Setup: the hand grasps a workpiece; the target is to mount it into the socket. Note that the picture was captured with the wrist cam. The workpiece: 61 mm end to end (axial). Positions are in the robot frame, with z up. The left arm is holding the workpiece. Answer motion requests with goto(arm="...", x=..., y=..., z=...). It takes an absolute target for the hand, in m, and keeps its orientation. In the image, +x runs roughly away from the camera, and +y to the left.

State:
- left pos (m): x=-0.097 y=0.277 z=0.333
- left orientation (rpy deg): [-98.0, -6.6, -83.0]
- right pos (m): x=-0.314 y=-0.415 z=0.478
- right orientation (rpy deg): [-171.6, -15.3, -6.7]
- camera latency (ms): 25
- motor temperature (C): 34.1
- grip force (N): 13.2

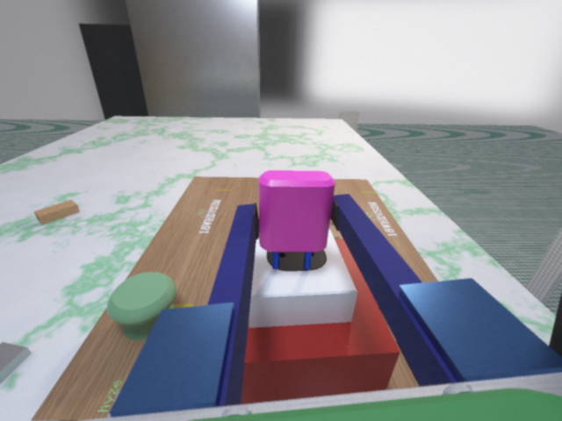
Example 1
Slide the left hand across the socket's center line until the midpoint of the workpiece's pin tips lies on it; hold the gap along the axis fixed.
goto(arm="left", x=-0.082, y=0.274, z=0.333)
